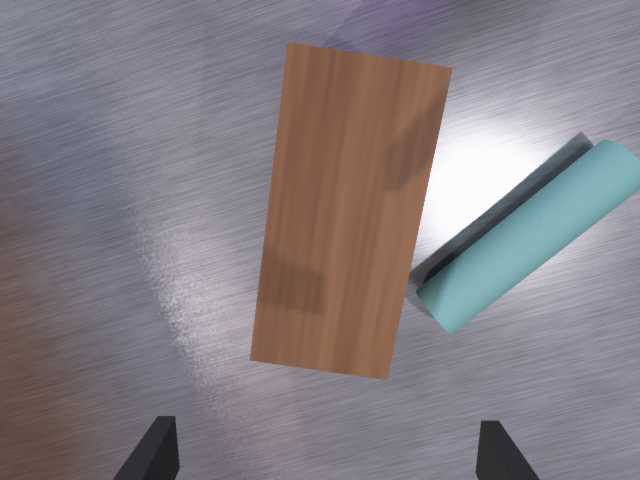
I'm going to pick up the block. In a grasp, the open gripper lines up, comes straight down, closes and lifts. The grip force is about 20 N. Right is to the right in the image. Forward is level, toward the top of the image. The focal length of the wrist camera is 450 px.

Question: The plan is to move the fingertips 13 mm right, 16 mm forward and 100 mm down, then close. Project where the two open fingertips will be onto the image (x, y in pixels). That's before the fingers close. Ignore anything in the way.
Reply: [277, 257] and [439, 259]

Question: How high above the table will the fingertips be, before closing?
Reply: 52 mm

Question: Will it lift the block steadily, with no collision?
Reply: No.
